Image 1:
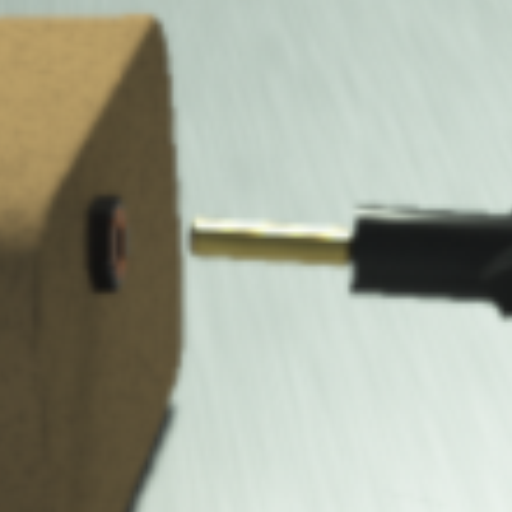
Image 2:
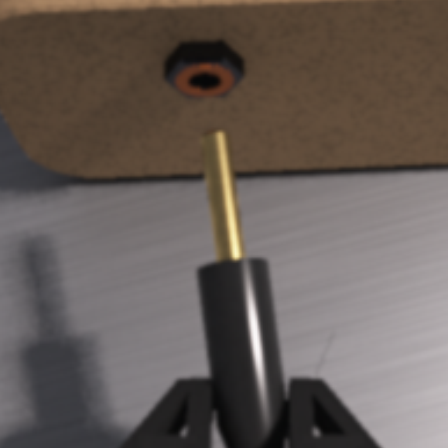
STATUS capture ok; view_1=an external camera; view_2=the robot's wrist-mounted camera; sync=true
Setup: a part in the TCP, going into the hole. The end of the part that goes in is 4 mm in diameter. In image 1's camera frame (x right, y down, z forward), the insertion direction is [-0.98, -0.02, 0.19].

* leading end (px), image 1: [189, 238]
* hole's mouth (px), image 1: [119, 244]
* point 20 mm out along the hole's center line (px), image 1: [299, 243]
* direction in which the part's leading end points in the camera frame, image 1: [-1.00, -0.08, 0.06]
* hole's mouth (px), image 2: [204, 81]
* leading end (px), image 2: [214, 133]
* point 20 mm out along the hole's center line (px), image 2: [210, 223]
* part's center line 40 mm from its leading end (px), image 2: [254, 430]
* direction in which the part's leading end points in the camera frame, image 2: [-0.13, -0.99, 0.01]
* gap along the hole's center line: 8 mm
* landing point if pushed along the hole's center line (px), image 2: [212, 80]
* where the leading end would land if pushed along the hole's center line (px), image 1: [121, 238]

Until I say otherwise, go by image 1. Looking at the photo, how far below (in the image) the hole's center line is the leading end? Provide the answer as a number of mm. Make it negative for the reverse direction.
-1

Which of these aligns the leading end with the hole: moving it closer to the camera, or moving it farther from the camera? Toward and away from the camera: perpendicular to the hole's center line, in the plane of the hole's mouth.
closer

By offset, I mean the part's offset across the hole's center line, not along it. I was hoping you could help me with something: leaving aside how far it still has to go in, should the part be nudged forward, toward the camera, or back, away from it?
forward

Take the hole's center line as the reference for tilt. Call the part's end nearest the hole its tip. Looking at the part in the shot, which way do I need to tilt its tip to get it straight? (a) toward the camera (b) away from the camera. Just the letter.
b

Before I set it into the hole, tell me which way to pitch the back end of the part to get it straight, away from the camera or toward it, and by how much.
Toward the camera by 7°

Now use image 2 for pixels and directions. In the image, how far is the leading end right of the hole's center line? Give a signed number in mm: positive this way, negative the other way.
1

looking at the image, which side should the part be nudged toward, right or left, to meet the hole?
left
